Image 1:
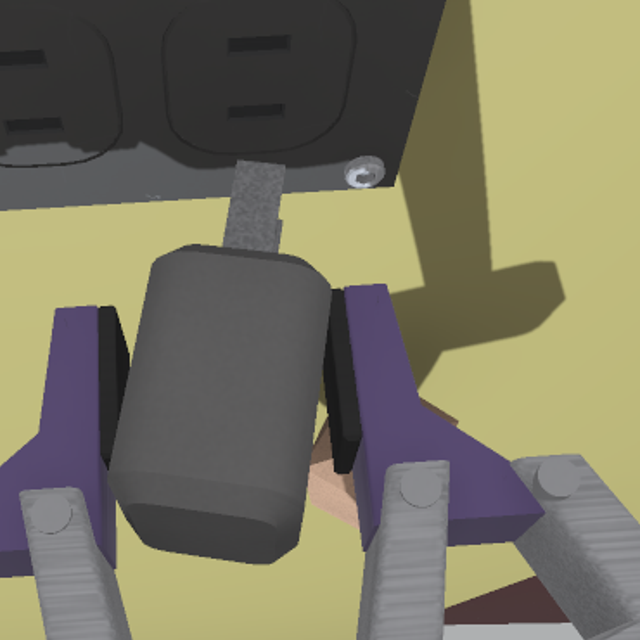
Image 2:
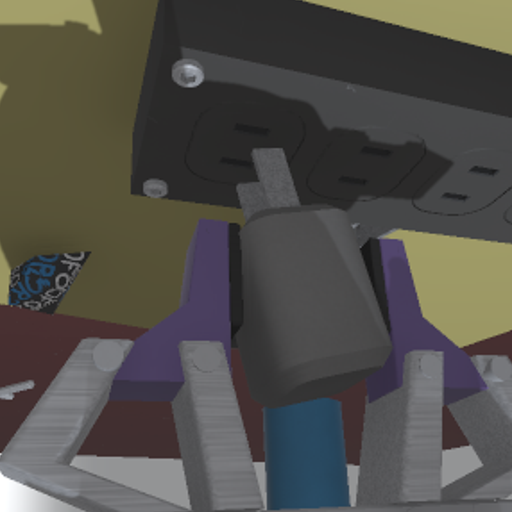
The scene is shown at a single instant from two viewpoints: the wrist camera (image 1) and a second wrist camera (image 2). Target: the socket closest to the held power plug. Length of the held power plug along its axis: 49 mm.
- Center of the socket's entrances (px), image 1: [257, 81]
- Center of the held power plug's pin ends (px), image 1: [261, 192]
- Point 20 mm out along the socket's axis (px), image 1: [270, 208]
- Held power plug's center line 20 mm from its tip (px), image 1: [240, 321]
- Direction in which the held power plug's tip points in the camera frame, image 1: [0.16, -0.92, 0.36]
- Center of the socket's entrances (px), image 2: [243, 147]
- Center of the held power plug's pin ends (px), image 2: [257, 167]
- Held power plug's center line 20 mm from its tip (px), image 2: [282, 251]
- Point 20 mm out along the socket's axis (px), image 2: [247, 223]
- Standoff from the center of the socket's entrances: 11.3 mm
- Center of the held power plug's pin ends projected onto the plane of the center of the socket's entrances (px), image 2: [255, 123]
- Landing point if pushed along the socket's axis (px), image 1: [254, 125]
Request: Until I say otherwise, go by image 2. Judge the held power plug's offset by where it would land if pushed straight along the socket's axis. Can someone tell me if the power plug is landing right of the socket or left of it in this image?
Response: It's landing right of it.
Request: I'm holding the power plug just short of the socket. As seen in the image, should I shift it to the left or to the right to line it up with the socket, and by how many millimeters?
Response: To the left, 2.9 mm
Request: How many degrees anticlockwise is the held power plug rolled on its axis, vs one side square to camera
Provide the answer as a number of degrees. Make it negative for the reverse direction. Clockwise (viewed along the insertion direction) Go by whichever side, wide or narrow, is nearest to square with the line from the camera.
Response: -25
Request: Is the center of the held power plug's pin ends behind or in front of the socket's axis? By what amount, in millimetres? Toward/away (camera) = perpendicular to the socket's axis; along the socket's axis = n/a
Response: 8.5 mm in front
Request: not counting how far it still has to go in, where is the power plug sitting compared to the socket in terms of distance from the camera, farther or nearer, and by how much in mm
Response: nearer, 8.5 mm
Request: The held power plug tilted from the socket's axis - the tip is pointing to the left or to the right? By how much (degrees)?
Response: 12° left
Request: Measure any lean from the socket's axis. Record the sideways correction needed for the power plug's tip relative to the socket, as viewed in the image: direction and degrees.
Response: Right, 12°
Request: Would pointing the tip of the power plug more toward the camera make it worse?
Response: Yes
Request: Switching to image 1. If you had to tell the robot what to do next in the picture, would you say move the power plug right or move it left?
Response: I'd say move it right.
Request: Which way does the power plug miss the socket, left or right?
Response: left
